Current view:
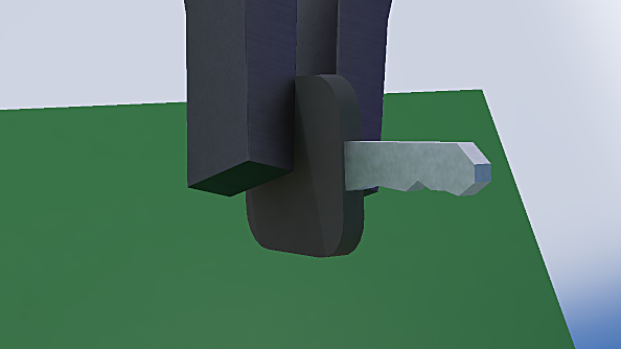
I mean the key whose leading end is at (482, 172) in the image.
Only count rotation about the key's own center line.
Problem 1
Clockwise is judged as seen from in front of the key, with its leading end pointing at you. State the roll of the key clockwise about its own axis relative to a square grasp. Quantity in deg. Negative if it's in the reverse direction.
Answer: -15
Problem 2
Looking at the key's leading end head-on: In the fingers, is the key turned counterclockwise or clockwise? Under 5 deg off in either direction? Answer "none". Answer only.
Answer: counterclockwise
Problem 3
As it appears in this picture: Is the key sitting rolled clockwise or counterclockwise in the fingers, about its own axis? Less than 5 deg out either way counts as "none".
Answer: counterclockwise
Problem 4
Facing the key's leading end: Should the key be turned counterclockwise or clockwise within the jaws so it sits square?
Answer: clockwise
